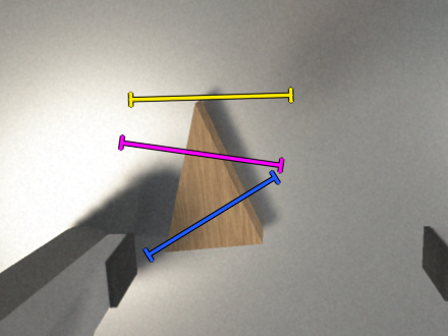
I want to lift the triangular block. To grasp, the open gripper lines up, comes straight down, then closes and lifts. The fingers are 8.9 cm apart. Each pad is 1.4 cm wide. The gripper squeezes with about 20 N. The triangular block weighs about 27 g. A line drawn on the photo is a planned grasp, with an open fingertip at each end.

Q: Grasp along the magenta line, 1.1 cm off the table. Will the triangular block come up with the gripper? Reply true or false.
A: true
